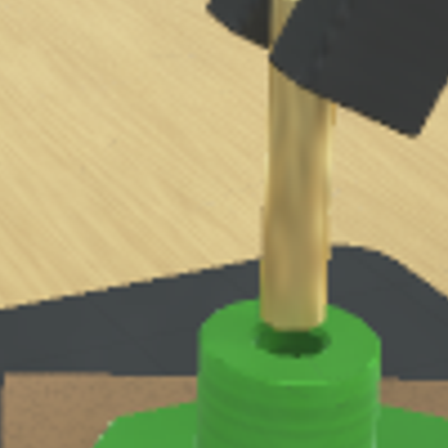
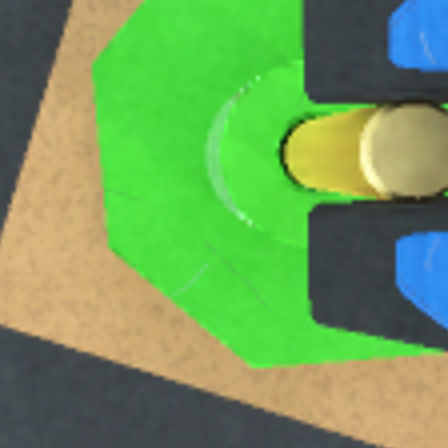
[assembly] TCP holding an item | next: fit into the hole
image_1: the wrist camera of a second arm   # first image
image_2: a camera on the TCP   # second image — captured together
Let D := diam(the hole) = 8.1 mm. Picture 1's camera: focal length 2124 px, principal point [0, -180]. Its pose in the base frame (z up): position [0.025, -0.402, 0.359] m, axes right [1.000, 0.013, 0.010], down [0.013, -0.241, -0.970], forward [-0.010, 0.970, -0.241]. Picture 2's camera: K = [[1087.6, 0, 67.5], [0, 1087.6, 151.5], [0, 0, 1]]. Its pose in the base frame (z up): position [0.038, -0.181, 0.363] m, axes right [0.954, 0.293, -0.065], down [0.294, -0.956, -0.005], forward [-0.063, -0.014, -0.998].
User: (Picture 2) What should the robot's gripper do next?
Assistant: It's lined up and straight, so guide it straight in.
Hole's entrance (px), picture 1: [290, 337]
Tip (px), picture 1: [291, 318]
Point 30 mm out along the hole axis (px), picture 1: [301, 97]
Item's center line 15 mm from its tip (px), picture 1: [297, 199]
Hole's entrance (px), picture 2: [315, 153]
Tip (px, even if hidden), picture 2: [320, 154]
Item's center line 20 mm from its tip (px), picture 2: [357, 152]
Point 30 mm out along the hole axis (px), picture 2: [374, 152]
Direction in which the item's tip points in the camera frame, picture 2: [0.06, 0.01, 1.00]
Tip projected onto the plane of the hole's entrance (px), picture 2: [316, 154]
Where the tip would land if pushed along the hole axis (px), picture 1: [290, 337]
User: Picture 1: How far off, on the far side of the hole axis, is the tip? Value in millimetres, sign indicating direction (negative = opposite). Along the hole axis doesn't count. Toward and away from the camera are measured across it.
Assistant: 0.0
